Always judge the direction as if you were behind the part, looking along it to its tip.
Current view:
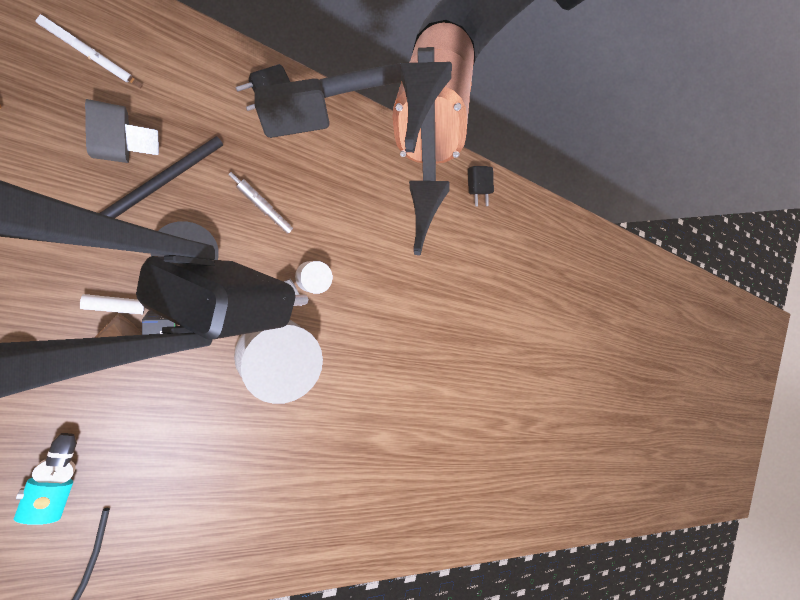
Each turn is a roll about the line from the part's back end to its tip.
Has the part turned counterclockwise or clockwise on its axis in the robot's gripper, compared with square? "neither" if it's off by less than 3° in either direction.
clockwise
